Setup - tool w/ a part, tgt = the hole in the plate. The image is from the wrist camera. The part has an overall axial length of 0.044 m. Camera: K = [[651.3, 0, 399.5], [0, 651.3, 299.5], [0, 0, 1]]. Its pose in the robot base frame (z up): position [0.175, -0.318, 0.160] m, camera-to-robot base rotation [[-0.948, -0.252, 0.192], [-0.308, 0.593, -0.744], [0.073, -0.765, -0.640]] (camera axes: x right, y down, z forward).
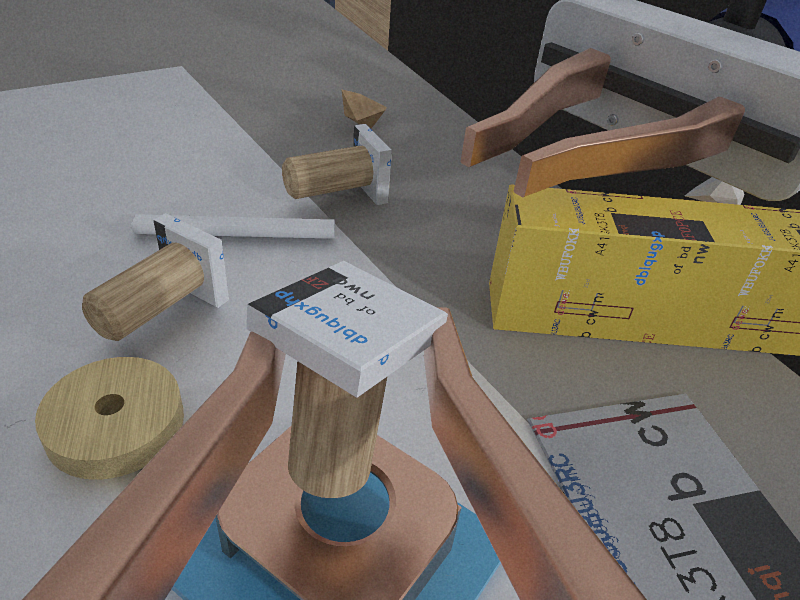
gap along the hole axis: 10 mm
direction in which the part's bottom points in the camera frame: [-0.15, 0.85, 0.51]

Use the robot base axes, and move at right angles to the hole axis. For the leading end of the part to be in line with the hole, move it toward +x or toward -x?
-x

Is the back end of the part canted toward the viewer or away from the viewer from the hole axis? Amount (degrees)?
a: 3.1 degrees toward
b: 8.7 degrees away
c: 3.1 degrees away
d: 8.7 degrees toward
b

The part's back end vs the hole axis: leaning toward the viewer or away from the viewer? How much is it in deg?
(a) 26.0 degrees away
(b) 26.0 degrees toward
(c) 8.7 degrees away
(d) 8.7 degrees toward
c
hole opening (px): (345, 499)
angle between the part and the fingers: 90.4 degrees

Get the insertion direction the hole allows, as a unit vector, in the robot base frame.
[0.00, 0.00, -1.00]
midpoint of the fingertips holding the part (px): (356, 331)

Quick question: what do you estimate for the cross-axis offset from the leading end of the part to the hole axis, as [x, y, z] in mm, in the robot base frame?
[-3.7, -1.4, 0.0]
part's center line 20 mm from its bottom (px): (337, 403)

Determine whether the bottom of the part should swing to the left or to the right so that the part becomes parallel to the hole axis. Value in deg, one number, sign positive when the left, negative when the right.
-5.1

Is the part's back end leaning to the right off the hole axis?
yes

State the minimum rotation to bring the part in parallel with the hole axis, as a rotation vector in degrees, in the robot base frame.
[-10, 2, 0]
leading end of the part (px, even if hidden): (328, 472)
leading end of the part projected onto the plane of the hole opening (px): (328, 499)
